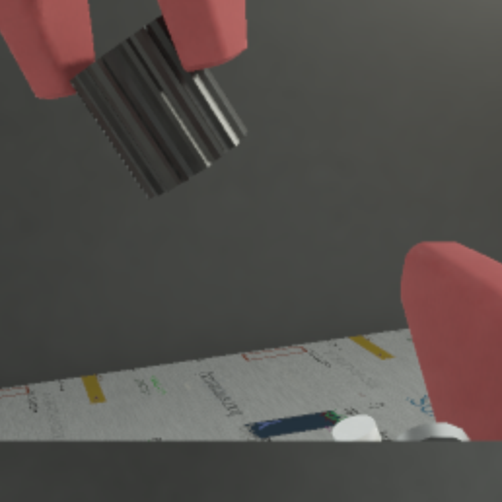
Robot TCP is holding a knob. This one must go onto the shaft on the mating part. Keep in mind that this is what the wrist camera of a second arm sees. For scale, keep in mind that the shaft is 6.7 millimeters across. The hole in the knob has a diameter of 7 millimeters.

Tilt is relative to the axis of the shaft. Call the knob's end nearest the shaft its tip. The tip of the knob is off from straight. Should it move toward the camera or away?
away

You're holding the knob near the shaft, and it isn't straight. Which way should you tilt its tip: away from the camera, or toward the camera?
away

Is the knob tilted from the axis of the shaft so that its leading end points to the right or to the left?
Right

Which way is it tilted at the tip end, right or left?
right

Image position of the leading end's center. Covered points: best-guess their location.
[196, 164]

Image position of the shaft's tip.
[353, 427]

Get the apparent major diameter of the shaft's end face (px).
44 px

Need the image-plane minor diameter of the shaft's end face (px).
23 px

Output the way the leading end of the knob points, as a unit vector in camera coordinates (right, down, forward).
[0.56, 0.80, 0.22]

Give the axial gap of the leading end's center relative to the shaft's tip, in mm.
47.6 mm

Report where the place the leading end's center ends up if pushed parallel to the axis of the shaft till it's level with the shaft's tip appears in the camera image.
[308, 445]

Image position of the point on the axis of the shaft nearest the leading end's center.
[246, 143]
